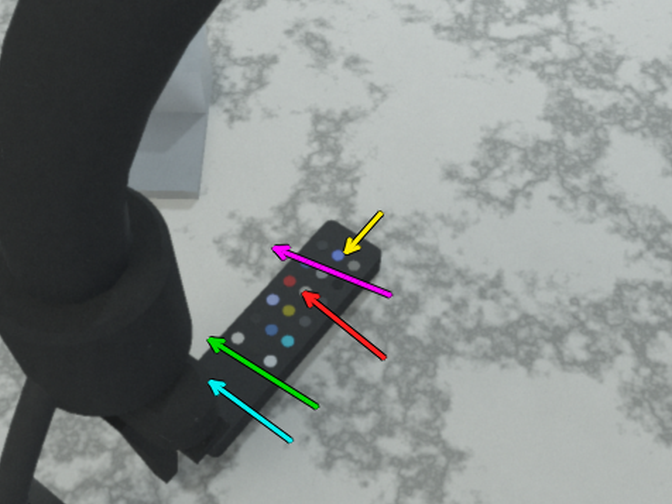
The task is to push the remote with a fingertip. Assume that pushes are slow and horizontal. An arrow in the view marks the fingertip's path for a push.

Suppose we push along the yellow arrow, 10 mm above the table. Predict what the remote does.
It slides along with almost no turn.
